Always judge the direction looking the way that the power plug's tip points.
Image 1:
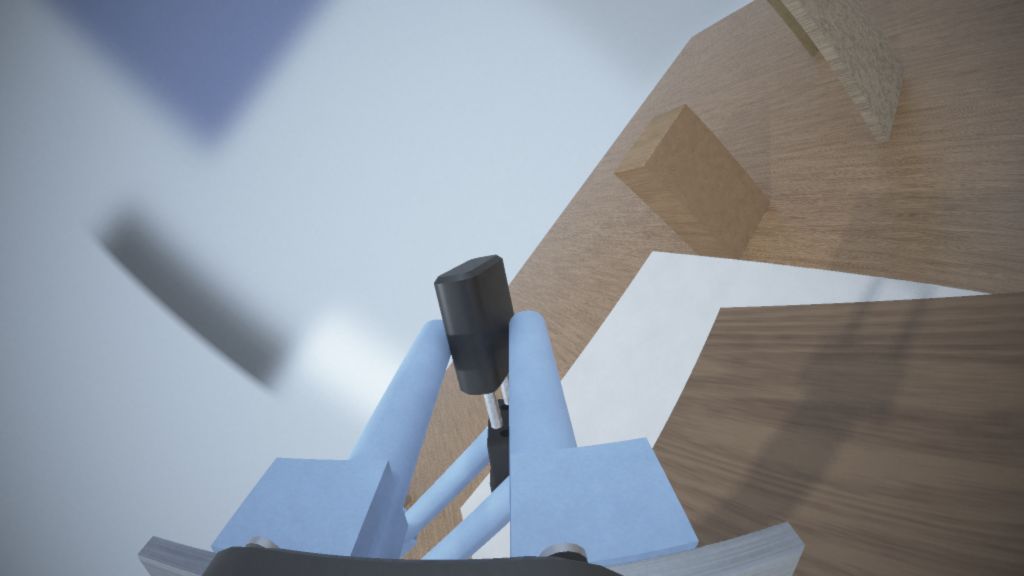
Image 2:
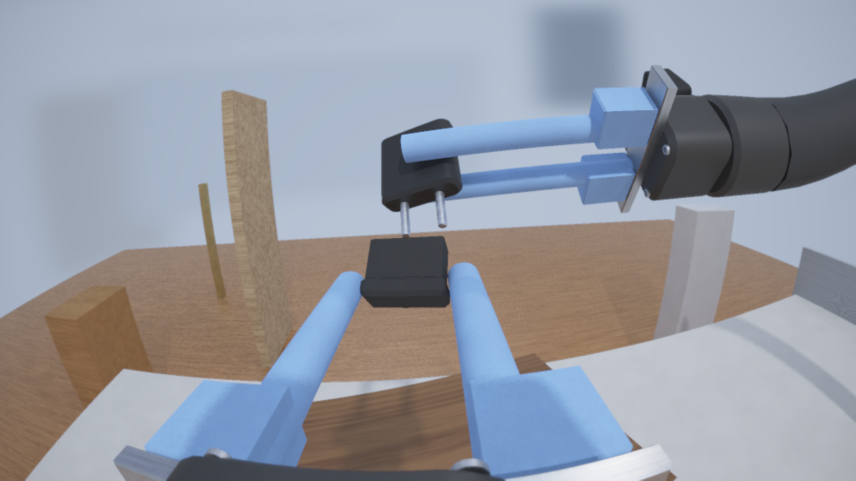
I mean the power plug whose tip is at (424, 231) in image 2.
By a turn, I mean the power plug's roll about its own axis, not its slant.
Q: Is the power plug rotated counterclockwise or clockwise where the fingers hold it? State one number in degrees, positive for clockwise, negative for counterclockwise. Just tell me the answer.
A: 14
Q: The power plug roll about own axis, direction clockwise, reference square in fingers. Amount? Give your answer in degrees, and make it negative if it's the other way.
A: 14
